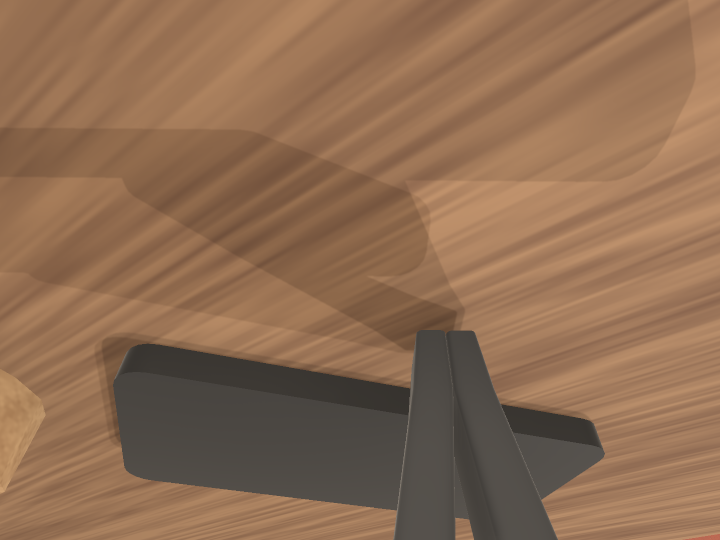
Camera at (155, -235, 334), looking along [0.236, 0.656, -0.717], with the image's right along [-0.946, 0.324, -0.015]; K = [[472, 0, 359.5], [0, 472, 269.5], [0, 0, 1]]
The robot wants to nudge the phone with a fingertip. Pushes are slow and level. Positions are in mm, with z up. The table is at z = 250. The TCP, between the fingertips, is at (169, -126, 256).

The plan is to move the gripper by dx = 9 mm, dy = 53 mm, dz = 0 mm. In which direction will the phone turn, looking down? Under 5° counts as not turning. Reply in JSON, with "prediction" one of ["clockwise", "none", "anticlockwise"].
{"prediction": "clockwise"}
